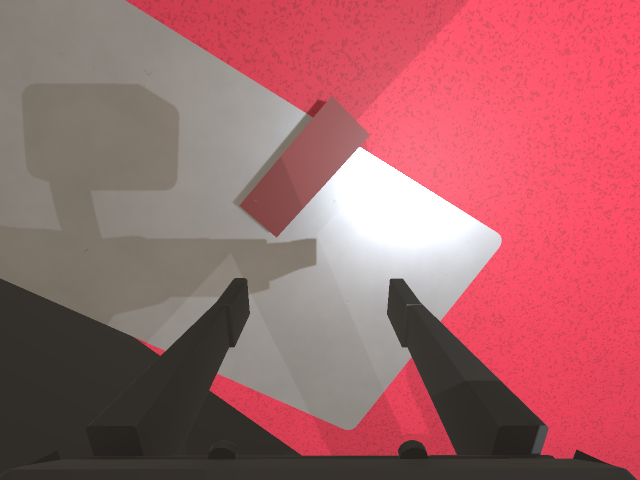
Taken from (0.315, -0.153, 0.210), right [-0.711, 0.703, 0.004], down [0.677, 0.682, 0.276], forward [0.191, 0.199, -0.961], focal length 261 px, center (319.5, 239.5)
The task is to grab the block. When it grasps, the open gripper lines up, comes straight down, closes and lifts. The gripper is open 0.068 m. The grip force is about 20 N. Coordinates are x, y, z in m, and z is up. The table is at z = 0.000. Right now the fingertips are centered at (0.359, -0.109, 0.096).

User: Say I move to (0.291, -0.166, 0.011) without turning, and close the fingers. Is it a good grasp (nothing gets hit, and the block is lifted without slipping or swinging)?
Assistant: Yes

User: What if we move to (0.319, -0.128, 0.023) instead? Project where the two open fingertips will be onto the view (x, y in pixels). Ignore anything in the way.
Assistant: (291, 194) and (387, 195)

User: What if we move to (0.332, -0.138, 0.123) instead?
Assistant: (215, 230) and (411, 231)

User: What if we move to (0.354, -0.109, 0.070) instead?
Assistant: (265, 270) and (382, 270)

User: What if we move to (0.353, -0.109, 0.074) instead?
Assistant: (265, 272) and (385, 272)
